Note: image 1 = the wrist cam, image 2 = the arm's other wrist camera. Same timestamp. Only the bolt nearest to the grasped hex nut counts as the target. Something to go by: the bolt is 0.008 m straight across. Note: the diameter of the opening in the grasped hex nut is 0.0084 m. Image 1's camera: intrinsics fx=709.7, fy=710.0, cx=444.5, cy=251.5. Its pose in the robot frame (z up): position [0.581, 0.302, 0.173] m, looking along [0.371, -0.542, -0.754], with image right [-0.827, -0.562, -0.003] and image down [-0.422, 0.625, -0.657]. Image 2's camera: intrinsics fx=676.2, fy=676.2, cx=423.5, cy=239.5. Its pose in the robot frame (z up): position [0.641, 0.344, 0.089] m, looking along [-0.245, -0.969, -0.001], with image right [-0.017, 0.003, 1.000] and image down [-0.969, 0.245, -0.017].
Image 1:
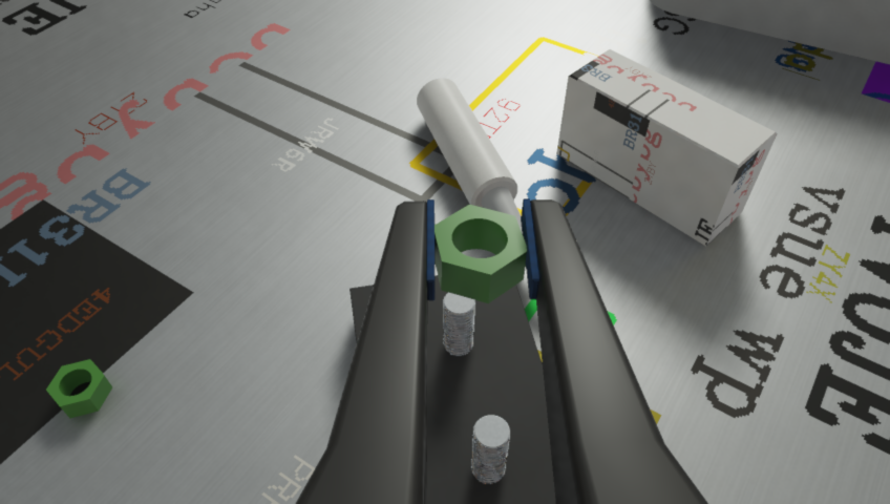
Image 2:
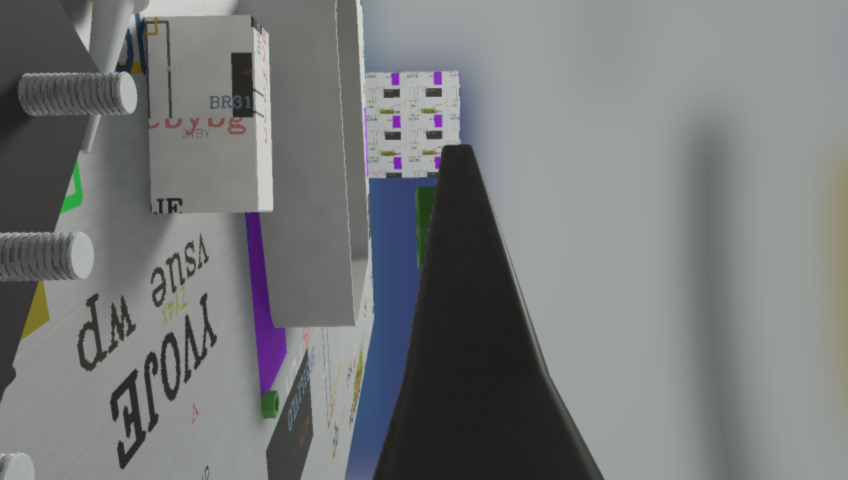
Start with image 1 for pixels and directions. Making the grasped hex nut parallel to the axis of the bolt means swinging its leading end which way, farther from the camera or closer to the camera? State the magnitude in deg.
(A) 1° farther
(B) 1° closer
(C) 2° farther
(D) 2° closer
C
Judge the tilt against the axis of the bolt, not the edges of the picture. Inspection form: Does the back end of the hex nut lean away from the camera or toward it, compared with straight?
The back end leans 2° away from the camera.
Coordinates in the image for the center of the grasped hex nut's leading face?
(477, 268)
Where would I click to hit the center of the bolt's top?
(492, 430)
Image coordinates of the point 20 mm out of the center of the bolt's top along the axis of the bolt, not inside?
(496, 382)
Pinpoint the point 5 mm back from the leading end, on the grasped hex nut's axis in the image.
(479, 246)
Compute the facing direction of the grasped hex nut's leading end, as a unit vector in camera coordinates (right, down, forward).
[-0.01, 0.69, 0.73]
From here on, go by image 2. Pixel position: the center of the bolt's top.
(82, 255)
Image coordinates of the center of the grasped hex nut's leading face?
(417, 230)
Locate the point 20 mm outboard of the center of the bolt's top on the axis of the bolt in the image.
(206, 253)
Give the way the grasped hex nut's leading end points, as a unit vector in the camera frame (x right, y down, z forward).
[-1.00, 0.04, -0.04]
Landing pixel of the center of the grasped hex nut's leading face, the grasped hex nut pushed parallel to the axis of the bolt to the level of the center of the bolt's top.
(71, 235)
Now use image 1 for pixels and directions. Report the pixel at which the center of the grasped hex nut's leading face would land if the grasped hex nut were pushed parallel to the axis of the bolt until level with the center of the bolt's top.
(469, 430)
